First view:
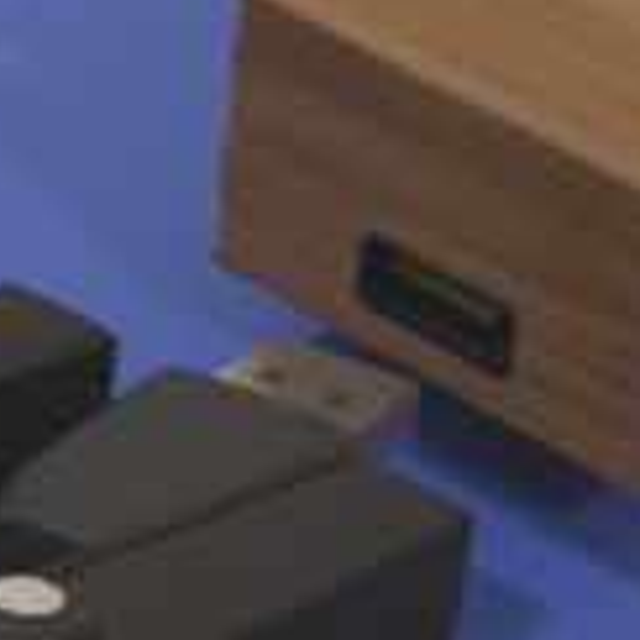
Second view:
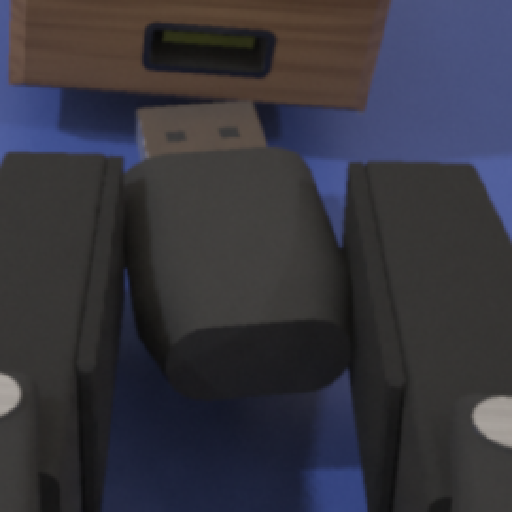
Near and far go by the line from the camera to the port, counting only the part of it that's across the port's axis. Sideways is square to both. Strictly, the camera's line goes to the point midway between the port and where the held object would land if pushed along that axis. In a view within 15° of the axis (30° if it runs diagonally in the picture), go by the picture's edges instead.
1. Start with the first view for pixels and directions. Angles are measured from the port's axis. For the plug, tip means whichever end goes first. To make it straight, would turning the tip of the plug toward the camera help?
Yes
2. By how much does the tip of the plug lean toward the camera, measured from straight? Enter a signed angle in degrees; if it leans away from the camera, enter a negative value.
-8.5°
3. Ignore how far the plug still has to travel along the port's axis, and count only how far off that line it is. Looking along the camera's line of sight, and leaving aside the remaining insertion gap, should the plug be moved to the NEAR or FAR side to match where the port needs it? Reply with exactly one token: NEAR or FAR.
NEAR
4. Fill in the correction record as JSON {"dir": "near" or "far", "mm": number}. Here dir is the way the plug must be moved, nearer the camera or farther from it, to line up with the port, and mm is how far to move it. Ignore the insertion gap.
{"dir": "near", "mm": 3.5}
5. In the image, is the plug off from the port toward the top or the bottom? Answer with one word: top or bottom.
bottom
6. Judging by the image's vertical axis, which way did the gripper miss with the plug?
Down
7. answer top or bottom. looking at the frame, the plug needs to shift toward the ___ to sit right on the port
top
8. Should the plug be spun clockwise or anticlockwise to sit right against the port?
clockwise
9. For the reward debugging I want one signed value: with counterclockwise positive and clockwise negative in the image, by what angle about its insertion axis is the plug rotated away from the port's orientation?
5.8°
